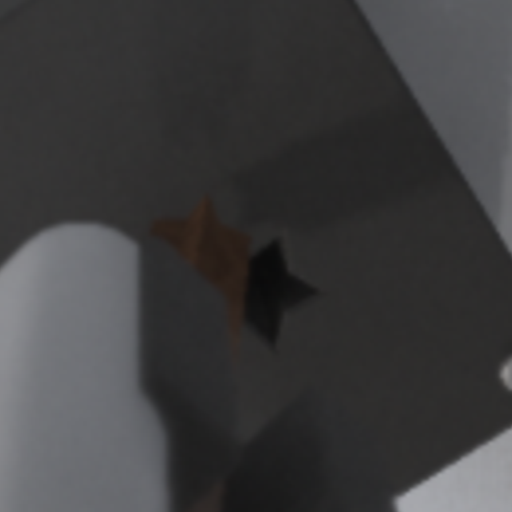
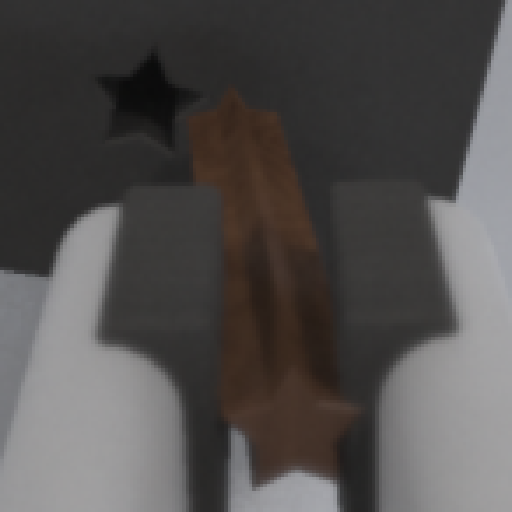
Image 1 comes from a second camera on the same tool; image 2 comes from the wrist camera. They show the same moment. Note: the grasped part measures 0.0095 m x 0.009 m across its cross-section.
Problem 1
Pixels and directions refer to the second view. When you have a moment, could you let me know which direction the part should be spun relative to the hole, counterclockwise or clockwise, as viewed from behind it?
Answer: Clockwise
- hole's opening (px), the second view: (146, 105)
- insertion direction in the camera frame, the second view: [-0.06, -0.47, 0.88]
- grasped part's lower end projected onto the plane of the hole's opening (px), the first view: (196, 223)
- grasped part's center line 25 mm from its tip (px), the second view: (247, 199)
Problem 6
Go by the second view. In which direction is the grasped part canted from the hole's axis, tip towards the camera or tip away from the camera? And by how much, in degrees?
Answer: 6° away
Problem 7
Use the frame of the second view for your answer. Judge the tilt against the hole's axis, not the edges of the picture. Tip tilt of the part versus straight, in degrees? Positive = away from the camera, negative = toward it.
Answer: +6°
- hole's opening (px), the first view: (260, 291)
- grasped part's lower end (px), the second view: (232, 128)
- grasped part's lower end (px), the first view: (200, 241)
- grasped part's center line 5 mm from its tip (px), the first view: (196, 258)
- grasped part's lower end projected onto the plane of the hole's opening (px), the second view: (233, 109)
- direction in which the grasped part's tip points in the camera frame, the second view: [-0.13, -0.38, 0.92]
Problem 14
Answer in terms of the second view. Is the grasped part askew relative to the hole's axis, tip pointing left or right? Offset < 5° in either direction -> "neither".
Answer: neither
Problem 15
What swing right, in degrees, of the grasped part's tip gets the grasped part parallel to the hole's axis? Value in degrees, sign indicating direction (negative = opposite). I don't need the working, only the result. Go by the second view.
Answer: +3
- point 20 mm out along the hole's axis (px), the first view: (280, 363)
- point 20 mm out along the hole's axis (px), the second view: (132, 176)
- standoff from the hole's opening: 5.8 mm
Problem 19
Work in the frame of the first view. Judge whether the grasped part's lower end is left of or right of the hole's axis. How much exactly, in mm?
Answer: 4.5 mm left
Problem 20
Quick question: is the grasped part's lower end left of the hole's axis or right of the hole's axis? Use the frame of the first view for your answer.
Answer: left
